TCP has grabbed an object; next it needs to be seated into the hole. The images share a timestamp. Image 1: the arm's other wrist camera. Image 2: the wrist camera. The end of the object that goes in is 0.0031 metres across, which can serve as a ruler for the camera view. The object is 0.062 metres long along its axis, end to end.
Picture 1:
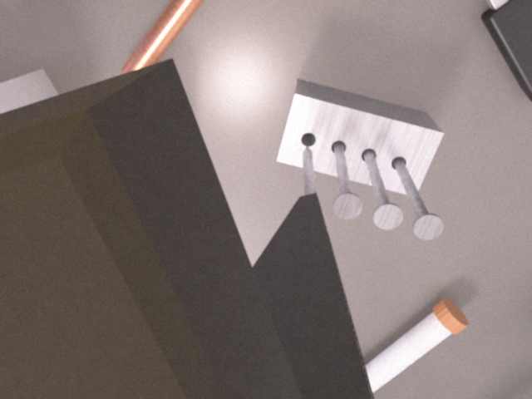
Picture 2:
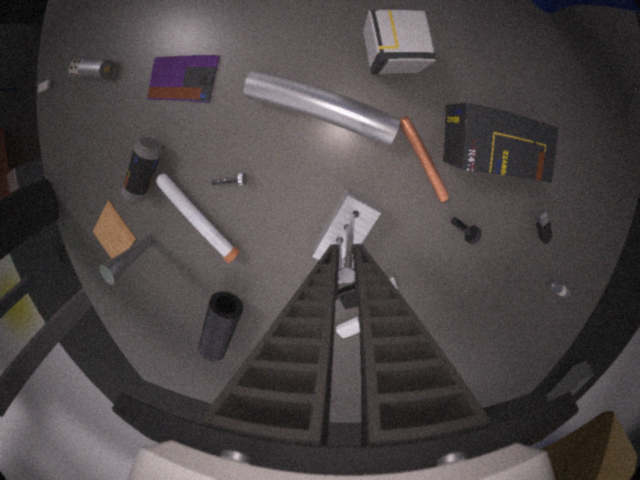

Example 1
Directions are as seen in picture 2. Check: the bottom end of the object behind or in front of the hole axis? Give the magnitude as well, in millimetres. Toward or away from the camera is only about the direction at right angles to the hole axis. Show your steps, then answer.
Picture 2: leading end at (352, 213), hole at (355, 214)
Picture 1: leading end at (307, 147), hole at (308, 139)
Let g be the gap along the axis, d the offset away from picture 2's camera, and s the offset to the right in picture 2
s ≈ -1.8 mm
In picture 2 it looks -0.7 mm out along the axis: 0.35 g + 0.94 d + 0.02 s = -0.7
In picture 1 it looks 2.3 mm out along the axis: 0.32 g - 0.36 d - 0.88 s = 2.3
Solving: g = 1.0 mm, d = -1.1 mm
Final answer: 1.1 mm in front

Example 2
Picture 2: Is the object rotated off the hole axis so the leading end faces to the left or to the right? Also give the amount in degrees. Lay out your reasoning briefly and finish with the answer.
Leading end at (352, 213)
50 mm back along its center line: (348, 258)
If it were straight, that would be at (357, 256)
The difference has a component of 8.8 px to the left
At about 2.44 px/mm, that's 8.8 / 2.44 = 3.6 mm
Its rear end leans asin(3.6 / 50) = 4° that way, so its leading end points to the right
Final answer: 4° right

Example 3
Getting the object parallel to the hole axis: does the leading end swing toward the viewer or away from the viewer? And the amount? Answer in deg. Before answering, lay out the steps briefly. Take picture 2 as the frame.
If it were straight, the object would be seen about 20° from end-on
It's seen about 21° from end-on
Its rear end leans 21 - 20 = 1° away from the viewer, so its leading end points toward the viewer
Final answer: 1° away

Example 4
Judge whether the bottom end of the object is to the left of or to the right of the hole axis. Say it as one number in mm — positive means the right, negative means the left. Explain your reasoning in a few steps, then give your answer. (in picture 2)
Leading end at (352, 213), hole at (355, 214)
Gap along the axis ≈ 1.1 mm
Pushed straight in, it lands at (352, 212)
Its miss has a component of 2.9 px to the left
Scale that way ≈ 1.67 px/mm
Offset = 2.9 / 1.67 = 1.7 mm
Final answer: -1.7
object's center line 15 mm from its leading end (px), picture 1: (308, 167)
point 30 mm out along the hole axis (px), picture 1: (307, 177)
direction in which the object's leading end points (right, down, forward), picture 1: [0.06, -0.50, 0.86]
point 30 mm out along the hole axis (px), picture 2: (358, 235)
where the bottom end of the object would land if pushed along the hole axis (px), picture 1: (307, 145)
